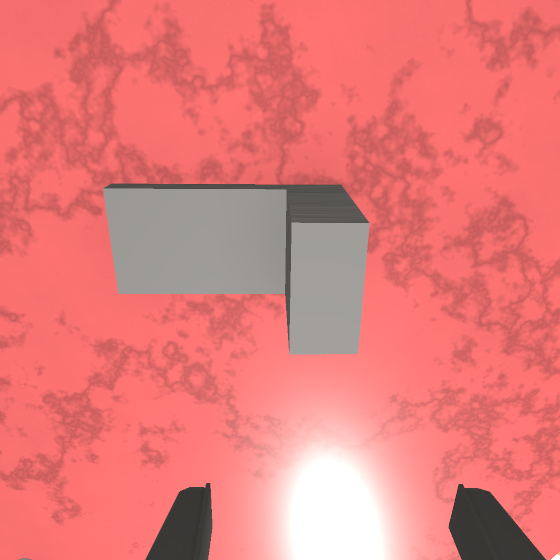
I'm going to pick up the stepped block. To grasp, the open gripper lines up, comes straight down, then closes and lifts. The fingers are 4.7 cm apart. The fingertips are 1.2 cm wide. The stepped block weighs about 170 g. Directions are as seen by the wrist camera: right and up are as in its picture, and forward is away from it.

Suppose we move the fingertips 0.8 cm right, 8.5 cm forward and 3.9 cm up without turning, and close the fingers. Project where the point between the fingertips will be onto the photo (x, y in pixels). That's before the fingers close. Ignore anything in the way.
[327, 293]

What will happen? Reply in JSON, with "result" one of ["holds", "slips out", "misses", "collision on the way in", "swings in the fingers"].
{"result": "misses"}

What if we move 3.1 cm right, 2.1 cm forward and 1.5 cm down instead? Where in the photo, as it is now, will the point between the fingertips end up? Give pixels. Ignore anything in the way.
[452, 522]

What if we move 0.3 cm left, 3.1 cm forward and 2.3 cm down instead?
[309, 531]

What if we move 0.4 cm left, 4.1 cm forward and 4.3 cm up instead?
[302, 284]

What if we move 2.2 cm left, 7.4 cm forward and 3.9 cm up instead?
[248, 292]

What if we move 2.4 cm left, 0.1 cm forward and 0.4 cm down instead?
[210, 527]

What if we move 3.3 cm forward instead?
[318, 444]
